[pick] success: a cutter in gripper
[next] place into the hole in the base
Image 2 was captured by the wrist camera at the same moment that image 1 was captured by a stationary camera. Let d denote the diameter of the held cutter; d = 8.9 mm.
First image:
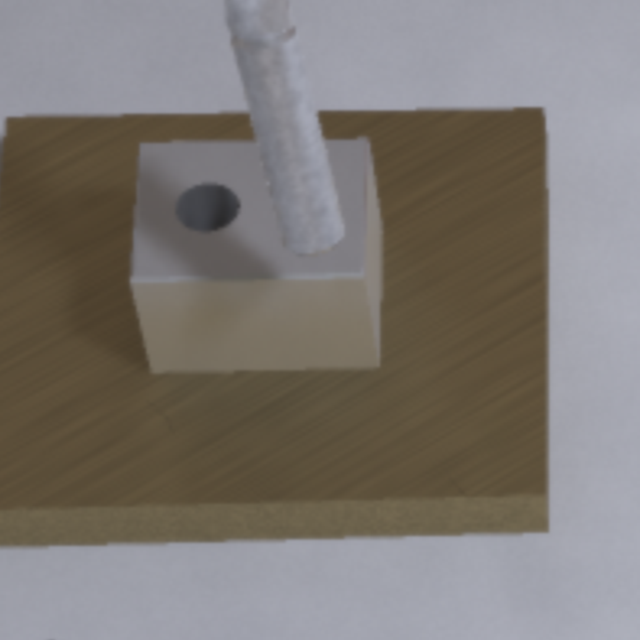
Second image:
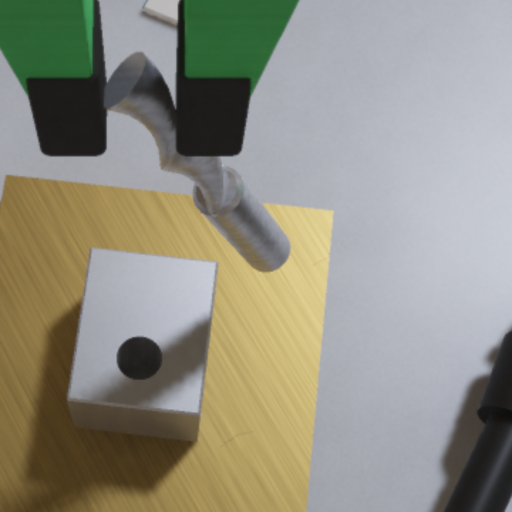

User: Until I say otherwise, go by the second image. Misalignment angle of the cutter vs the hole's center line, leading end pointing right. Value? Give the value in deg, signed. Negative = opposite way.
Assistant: 19.5
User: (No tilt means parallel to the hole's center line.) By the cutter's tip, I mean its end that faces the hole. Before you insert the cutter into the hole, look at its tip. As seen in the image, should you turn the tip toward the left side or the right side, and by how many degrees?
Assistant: The left side, 19.5 degrees
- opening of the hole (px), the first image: (207,207)
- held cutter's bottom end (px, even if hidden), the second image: (269,251)
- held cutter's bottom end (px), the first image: (314,242)
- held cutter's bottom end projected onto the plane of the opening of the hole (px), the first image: (329,326)
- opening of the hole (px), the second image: (139,358)
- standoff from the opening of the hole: 18.5 mm
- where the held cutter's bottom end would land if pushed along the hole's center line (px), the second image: (261,287)
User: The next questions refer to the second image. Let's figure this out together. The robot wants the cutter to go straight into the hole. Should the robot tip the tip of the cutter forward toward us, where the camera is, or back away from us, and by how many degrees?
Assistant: Forward toward us, 6.2 degrees.
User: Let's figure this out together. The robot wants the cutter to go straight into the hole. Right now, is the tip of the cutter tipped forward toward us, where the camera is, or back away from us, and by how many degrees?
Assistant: Back away from us, 6.2 degrees.
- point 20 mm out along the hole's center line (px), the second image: (136,324)
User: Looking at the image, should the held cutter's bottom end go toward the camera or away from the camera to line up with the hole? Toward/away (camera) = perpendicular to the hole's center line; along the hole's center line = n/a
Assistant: toward
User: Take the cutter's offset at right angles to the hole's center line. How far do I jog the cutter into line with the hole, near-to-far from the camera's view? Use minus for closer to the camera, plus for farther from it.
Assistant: -17.3 mm
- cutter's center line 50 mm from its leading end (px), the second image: (183,149)
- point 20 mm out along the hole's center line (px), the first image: (188,114)
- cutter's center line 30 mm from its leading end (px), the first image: (267,50)
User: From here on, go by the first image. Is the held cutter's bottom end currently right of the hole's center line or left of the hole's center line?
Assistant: right
